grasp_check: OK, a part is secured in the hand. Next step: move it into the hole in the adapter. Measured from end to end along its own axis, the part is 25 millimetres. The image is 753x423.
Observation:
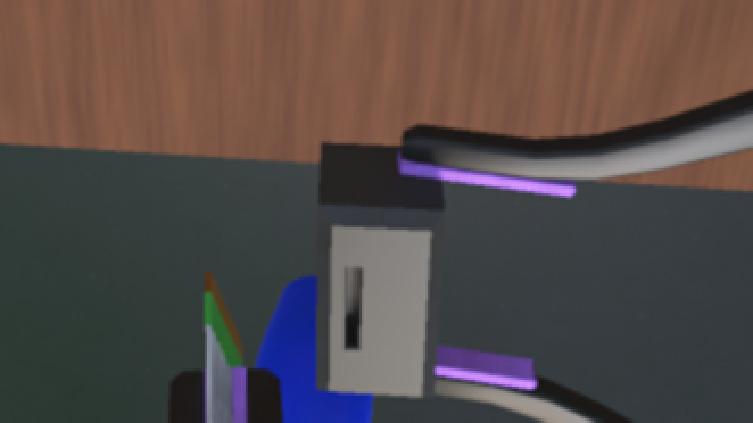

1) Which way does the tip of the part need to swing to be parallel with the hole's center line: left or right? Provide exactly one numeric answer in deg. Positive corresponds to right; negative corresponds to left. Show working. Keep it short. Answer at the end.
Tip at [223, 307]
10 mm back along its center line: [224, 361]
If it were straight, that would be at [215, 362]
The difference has a component of 9.3 px right
At about 7.65 px/mm, that's 9.3 / 7.65 = 1.2 mm
Its rear end leans asin(1.2 / 10) = 7° that way, so its tip points left
Answer: 7
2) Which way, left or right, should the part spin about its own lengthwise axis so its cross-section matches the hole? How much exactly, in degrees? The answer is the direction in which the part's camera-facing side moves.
Right, 18°
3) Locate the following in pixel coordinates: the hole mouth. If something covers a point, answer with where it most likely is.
[352, 309]
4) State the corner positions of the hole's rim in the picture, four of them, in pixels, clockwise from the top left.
[347, 268], [360, 269], [358, 348], [345, 348]
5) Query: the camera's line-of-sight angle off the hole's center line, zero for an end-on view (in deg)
43°
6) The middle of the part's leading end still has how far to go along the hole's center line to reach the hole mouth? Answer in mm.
1.6 mm
